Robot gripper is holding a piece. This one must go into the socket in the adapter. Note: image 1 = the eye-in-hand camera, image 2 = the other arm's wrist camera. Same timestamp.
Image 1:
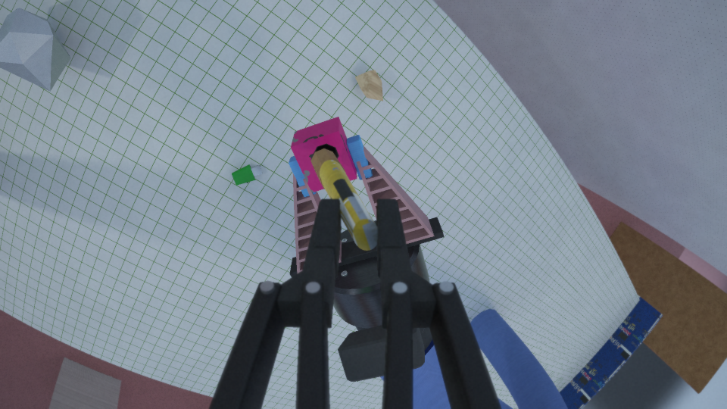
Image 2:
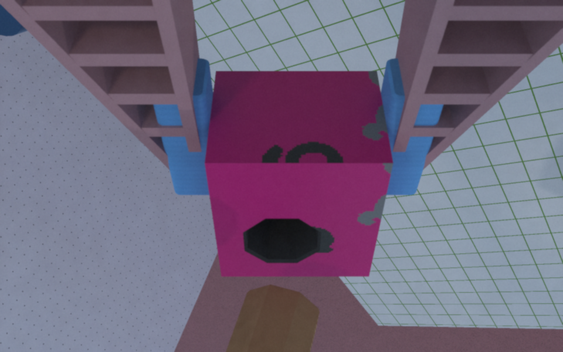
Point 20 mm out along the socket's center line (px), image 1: (325, 171)
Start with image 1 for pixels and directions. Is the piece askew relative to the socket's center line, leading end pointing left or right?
Left
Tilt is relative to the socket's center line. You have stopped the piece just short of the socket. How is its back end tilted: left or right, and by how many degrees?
Right, 14°
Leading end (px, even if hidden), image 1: (322, 159)
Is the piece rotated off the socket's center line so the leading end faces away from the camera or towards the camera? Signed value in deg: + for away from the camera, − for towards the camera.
5
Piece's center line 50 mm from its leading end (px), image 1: (347, 201)
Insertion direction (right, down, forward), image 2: [0.00, -0.75, 0.66]
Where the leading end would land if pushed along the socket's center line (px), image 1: (323, 150)
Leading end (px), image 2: (283, 306)
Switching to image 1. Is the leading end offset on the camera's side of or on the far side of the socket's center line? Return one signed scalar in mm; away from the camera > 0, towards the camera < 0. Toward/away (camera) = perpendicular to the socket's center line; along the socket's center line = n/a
-3.1
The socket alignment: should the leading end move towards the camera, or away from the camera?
Away
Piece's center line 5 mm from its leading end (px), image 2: (275, 330)
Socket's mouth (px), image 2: (282, 241)
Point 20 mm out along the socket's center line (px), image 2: (282, 338)
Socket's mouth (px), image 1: (325, 155)
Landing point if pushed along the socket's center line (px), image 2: (283, 252)
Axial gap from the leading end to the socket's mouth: 12.0 mm
